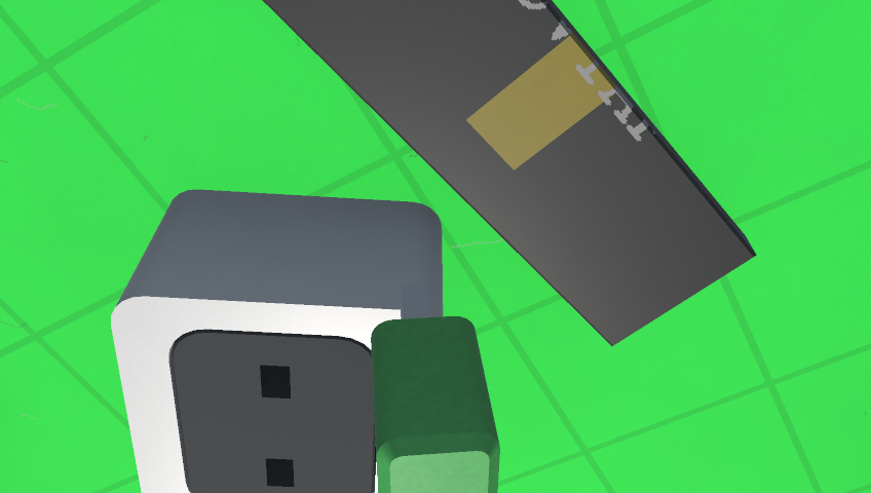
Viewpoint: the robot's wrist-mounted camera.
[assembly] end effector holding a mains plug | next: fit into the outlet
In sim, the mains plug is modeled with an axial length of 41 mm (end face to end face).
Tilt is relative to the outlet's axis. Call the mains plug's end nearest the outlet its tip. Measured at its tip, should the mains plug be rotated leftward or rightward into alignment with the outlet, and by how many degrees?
Rightward, 5°
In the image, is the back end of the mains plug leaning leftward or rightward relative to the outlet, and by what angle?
Rightward, 5°
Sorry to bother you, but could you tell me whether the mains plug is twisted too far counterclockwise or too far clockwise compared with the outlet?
Counterclockwise
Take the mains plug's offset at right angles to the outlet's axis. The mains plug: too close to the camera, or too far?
Too close
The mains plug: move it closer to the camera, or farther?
Farther
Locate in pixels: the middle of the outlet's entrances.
x=277, y=429
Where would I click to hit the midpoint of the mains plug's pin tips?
x=414, y=355
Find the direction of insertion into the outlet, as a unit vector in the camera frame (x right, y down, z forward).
[0.00, -0.54, 0.84]
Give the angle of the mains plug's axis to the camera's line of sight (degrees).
41°
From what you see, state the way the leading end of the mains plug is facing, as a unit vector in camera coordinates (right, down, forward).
[-0.09, -0.54, 0.84]
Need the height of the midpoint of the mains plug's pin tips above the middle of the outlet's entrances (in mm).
4 mm
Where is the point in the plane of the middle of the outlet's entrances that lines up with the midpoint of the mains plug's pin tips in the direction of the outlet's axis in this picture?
x=414, y=340
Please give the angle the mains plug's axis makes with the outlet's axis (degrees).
5°
